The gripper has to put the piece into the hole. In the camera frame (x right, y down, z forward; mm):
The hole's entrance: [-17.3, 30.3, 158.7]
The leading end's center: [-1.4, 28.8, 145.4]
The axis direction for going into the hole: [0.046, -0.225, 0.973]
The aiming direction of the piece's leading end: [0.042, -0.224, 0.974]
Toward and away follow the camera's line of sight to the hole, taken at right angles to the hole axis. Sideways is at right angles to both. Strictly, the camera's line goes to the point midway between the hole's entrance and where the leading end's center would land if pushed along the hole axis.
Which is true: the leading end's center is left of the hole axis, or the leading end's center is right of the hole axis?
Right
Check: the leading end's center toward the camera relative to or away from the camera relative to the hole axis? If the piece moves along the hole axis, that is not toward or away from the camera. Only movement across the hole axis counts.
Toward
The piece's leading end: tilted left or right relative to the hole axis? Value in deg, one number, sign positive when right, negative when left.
0
